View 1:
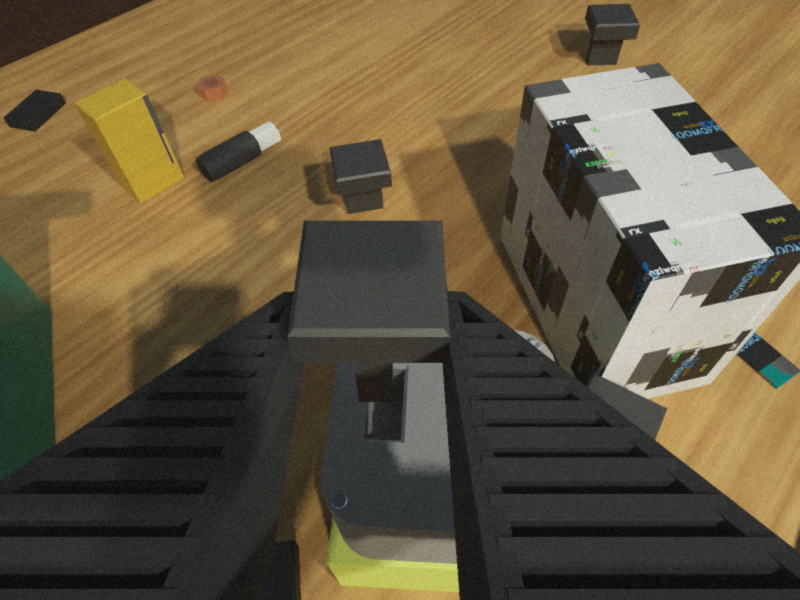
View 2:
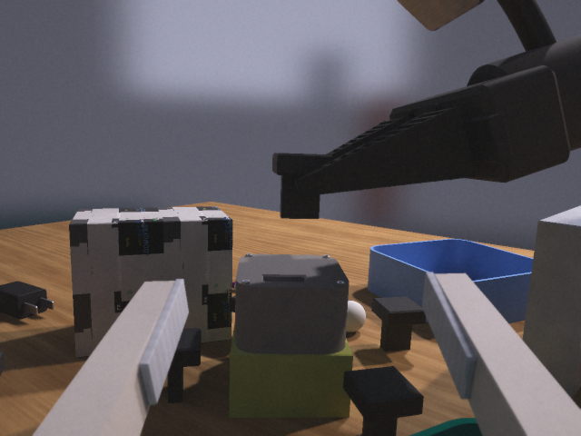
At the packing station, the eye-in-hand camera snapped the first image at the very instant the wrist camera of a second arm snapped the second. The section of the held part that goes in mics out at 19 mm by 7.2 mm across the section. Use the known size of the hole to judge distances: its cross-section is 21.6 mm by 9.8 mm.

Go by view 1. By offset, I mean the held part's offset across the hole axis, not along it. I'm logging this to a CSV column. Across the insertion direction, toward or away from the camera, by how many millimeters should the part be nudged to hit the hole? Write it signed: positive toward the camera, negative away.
-6.6
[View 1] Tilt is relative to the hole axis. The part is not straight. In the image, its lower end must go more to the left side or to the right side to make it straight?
right
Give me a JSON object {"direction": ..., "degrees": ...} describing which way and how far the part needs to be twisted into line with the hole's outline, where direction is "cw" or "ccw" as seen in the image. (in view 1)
{"direction": "cw", "degrees": 3}
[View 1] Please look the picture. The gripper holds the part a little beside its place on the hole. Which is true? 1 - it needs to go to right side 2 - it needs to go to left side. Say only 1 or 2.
1
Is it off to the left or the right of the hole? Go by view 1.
left
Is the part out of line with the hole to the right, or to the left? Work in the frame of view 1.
left
